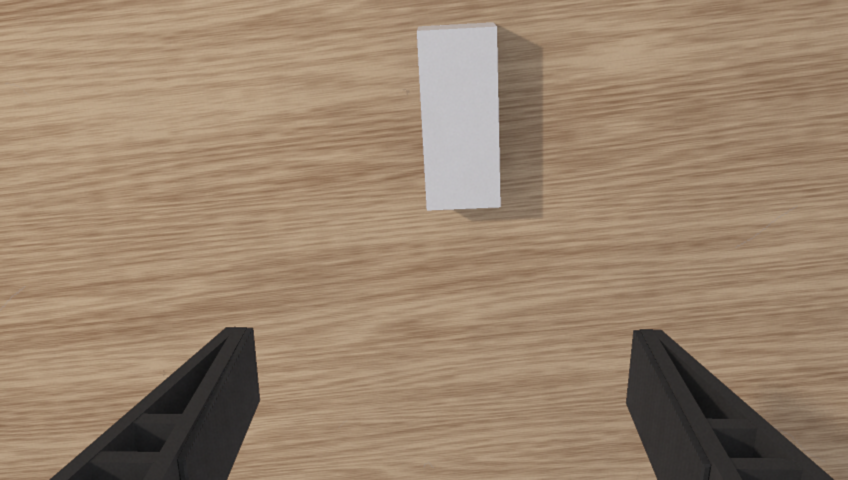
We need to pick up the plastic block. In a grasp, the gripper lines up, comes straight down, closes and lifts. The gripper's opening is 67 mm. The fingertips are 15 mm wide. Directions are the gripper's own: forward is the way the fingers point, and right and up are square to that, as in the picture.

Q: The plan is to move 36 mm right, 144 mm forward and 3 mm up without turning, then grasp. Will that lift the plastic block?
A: No

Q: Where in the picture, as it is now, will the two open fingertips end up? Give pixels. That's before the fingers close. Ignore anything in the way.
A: [448, 156] and [636, 156]

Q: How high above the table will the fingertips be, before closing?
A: 6 mm

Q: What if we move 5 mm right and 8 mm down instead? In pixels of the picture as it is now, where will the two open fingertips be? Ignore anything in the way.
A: [288, 401] and [653, 404]

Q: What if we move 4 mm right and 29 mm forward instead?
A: [305, 296] and [614, 298]

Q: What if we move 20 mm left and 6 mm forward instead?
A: [158, 348] and [513, 350]

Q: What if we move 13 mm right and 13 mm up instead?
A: [326, 298] and [713, 300]

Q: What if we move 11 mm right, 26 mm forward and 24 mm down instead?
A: [339, 402] and [640, 405]
